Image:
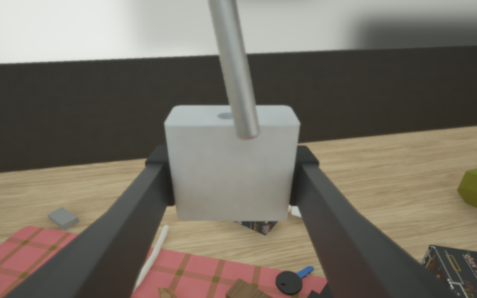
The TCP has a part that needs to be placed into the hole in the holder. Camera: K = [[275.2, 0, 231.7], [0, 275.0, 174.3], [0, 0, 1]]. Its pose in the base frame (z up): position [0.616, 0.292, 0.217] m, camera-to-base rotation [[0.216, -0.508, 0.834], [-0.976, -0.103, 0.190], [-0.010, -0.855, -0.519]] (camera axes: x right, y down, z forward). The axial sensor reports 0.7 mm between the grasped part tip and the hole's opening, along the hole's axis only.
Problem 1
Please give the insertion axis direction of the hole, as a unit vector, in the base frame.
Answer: [0.00, 0.01, -1.00]
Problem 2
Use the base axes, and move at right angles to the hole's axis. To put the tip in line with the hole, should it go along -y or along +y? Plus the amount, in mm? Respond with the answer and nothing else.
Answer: 8 mm +y
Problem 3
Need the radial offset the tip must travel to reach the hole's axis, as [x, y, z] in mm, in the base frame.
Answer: [14.9, 8.4, 0.0]
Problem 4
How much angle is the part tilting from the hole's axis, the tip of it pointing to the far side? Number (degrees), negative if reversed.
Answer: -11
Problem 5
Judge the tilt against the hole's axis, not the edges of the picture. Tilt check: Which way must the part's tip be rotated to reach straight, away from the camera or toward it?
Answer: The tip must be rotated 11° away from the camera.
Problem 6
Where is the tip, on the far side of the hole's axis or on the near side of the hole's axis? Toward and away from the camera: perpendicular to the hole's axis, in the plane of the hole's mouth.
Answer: Near side
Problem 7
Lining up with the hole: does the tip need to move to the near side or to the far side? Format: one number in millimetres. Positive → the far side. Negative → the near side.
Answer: 16
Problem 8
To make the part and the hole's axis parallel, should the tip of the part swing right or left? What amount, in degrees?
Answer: 12° left
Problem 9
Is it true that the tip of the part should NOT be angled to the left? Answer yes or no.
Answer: no
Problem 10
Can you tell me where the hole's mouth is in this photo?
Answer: (227, 115)
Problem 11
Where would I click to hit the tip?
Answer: (249, 137)
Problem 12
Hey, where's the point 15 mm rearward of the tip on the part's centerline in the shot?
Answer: (235, 66)
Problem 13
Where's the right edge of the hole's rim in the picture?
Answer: (238, 116)
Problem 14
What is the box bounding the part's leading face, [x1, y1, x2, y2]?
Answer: [240, 134, 257, 140]
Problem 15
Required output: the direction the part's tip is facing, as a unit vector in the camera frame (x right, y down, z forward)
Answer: [0.21, 0.92, 0.34]
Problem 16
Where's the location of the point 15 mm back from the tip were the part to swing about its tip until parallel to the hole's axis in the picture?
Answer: (251, 65)
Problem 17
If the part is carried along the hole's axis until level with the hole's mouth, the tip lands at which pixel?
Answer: (249, 140)
